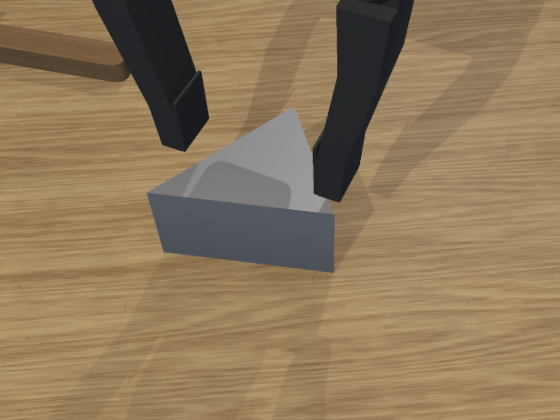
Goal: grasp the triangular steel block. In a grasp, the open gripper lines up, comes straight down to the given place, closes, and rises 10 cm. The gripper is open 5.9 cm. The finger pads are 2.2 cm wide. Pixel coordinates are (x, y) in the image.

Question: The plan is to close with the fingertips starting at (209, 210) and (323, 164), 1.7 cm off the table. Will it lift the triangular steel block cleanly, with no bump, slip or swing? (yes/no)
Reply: no
